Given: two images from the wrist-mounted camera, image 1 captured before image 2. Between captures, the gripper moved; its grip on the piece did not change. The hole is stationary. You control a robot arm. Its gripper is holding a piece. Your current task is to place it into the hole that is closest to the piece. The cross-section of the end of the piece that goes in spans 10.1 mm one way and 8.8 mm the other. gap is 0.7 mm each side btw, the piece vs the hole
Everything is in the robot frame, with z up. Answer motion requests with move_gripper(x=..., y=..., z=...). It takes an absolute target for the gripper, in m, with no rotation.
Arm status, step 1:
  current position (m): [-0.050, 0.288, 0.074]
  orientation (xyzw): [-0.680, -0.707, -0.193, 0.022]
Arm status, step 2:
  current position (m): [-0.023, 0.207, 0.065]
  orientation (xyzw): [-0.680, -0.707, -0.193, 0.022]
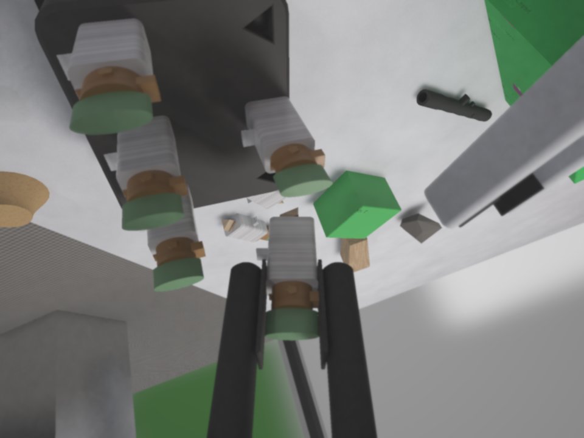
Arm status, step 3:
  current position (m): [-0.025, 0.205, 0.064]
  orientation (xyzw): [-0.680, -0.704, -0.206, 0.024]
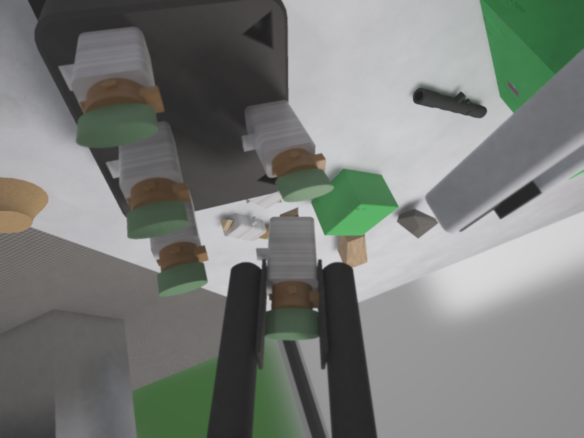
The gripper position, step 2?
[-0.023, 0.207, 0.065]

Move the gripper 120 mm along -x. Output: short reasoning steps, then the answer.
Now at [-0.025, 0.205, 0.064]
Move by [-0.120, 0.000, 0.000]
x: -0.025 - 0.120 = -0.145
y: 0.205 + 0.000 = 0.205
z: 0.064 + 0.000 = 0.064
=> move_gripper(x=-0.145, y=0.205, z=0.064)
